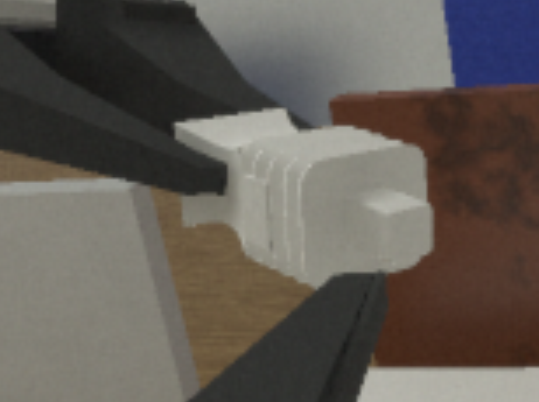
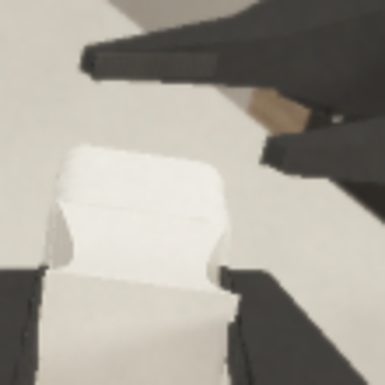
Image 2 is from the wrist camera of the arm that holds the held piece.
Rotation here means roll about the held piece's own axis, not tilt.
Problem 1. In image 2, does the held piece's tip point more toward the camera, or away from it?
Away

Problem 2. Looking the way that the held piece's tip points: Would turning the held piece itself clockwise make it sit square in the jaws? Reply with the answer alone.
No
